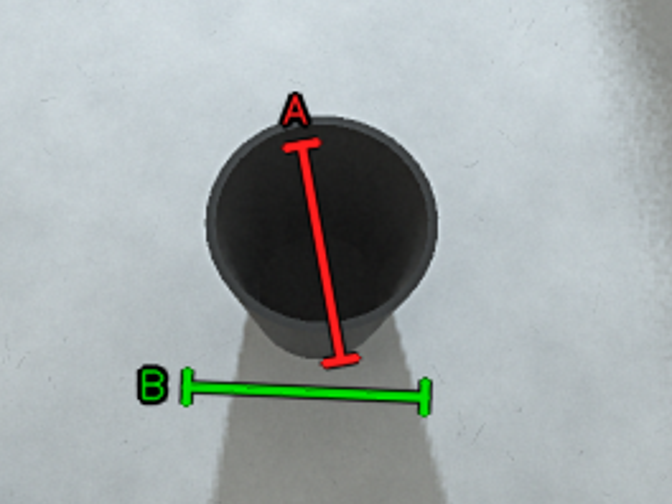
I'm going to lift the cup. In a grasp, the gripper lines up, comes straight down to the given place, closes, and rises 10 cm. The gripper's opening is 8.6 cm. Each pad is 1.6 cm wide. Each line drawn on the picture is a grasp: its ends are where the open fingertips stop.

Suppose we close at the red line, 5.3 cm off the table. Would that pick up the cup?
Yes.
